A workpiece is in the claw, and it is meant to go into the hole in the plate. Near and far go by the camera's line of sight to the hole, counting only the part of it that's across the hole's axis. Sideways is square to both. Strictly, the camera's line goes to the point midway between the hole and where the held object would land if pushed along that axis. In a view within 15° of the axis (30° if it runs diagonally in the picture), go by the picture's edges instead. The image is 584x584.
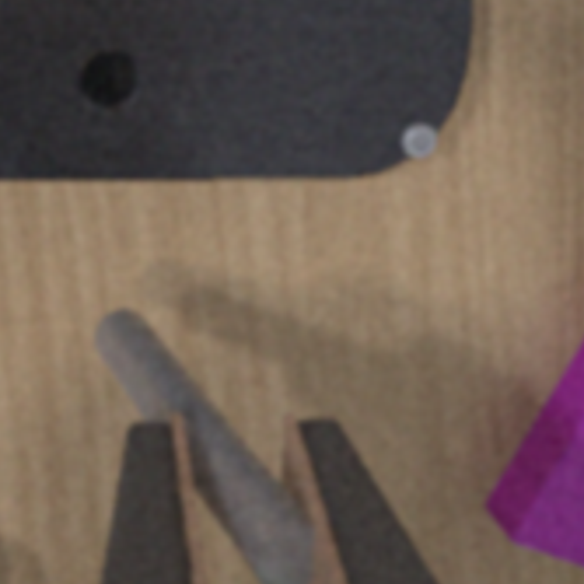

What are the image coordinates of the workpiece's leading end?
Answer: (120, 334)

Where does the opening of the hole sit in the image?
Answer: (110, 80)

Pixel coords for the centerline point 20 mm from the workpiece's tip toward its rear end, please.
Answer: (188, 423)

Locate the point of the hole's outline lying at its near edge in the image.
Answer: (98, 54)

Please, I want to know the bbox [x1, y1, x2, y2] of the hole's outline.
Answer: [80, 51, 139, 109]

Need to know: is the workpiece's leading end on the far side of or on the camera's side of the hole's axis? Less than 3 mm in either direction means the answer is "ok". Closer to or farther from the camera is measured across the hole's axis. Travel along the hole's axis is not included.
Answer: Far side

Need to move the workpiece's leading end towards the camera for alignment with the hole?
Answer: Yes

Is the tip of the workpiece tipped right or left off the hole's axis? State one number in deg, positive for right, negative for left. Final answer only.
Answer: -9

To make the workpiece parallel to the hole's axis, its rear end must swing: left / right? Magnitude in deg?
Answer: 9° left

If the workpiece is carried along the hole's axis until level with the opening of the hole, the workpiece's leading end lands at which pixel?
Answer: (110, 308)

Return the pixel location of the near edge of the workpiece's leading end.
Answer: (110, 312)

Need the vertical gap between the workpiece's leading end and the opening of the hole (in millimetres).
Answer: 6.5

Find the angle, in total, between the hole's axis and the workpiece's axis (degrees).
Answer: 9
